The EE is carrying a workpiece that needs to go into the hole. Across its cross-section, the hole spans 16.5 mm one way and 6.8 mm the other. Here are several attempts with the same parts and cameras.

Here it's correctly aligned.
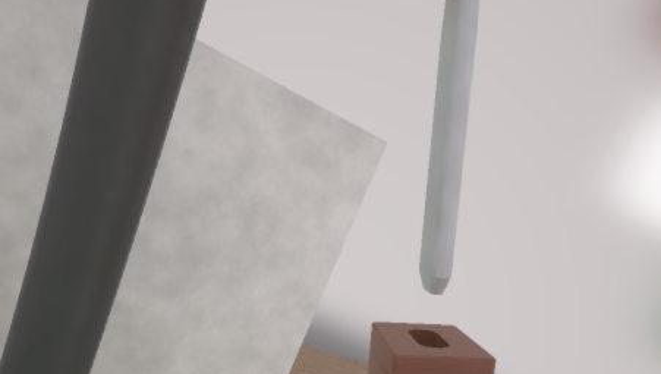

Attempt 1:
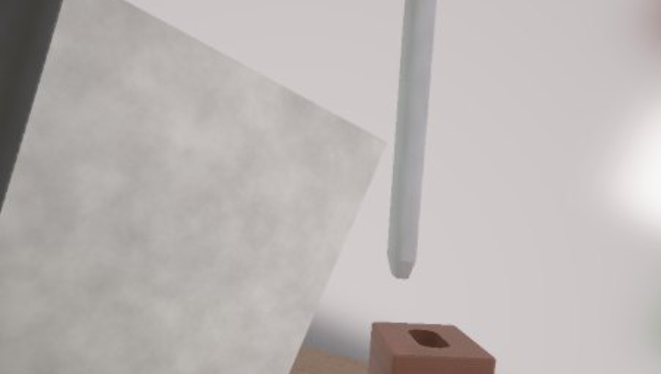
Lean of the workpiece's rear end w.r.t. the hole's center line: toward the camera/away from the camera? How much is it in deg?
0 degrees

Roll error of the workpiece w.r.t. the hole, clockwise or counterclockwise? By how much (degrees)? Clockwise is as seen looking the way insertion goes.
clockwise, 1 degree

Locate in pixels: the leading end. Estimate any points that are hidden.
(399,276)

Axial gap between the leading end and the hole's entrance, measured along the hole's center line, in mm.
13 mm

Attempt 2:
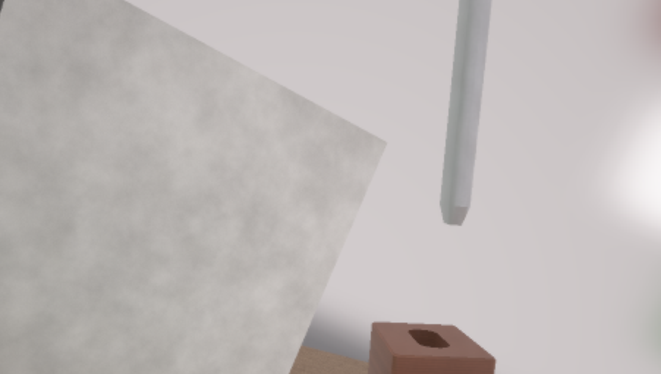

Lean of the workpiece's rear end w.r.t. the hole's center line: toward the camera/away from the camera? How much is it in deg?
0 degrees

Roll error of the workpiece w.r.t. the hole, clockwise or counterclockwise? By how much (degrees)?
clockwise, 4 degrees

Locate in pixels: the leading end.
(452,224)

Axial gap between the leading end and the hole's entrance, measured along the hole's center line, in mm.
25 mm

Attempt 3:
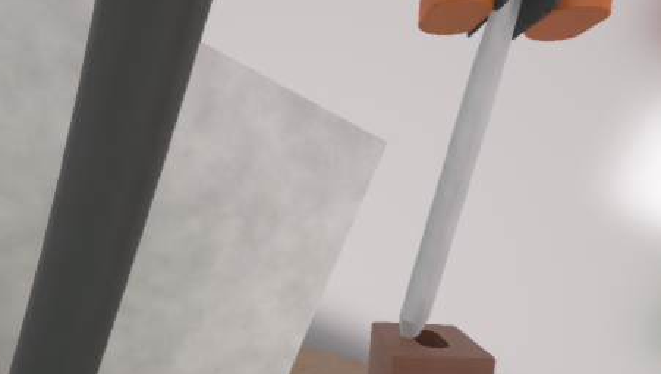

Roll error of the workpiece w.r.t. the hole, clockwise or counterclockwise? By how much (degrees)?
clockwise, 26 degrees

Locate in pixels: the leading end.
(409,335)

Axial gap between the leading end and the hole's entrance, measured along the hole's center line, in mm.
1 mm

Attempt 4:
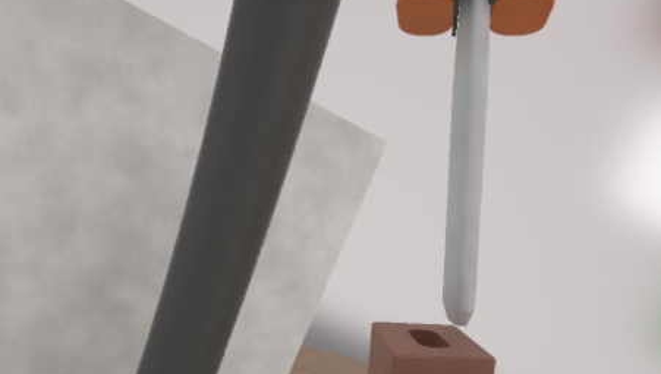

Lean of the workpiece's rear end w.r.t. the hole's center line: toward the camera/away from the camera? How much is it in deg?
toward, 1 degree

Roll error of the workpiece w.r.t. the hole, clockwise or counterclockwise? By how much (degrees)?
0 degrees

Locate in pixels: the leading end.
(457,322)

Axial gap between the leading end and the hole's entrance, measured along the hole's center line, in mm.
2 mm

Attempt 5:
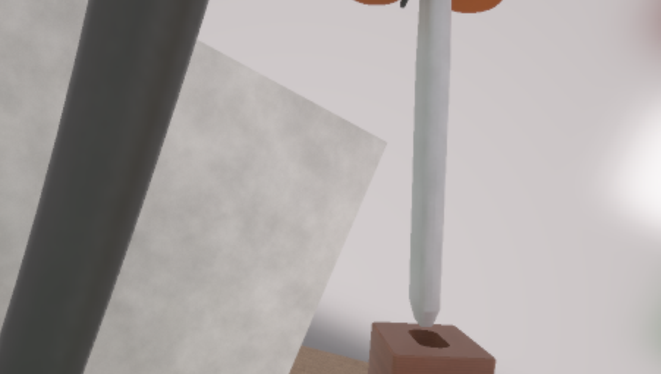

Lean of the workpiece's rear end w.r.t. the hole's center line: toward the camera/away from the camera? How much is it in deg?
toward, 4 degrees

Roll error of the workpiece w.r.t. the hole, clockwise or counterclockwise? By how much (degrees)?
clockwise, 1 degree

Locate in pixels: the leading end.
(423,321)

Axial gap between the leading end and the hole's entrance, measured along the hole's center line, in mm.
4 mm

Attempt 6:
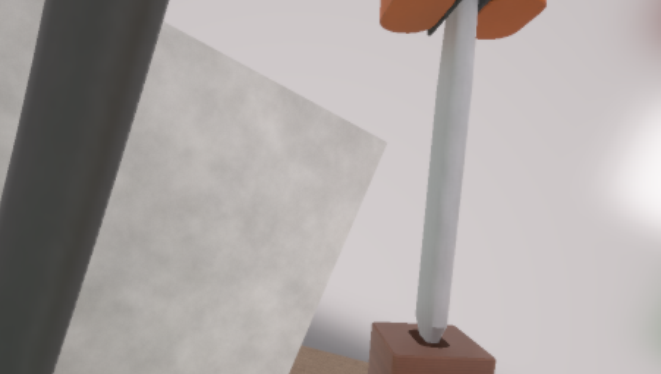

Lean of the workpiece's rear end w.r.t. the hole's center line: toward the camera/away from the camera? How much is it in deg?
0 degrees

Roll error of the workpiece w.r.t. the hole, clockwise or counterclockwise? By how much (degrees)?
0 degrees

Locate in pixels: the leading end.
(428,338)

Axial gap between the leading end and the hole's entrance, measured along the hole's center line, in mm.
0 mm

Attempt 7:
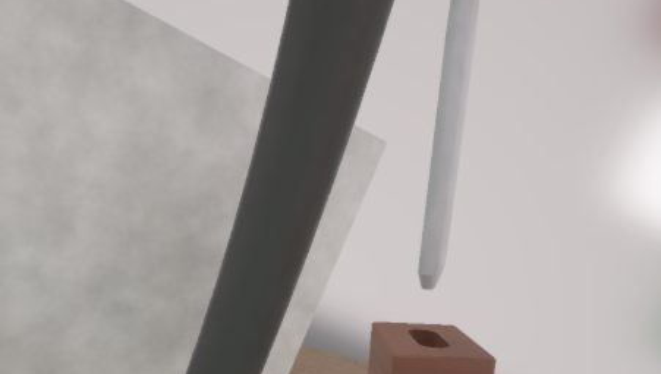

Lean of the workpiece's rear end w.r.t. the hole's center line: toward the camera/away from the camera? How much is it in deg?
toward, 7 degrees

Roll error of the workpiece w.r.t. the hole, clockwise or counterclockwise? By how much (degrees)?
clockwise, 23 degrees

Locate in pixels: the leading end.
(429,285)

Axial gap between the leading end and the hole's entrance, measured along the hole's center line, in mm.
11 mm
